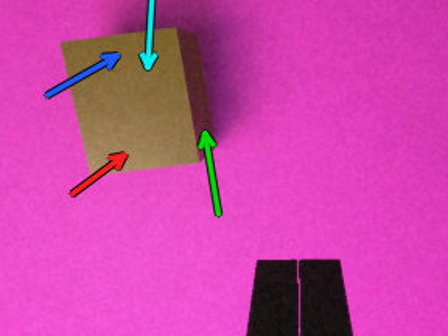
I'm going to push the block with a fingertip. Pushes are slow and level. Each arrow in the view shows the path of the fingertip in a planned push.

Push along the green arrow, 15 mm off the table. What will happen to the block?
It slides, and turns counterclockwise by about 15° (seen from above).

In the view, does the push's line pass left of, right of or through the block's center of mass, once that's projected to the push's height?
Right of it
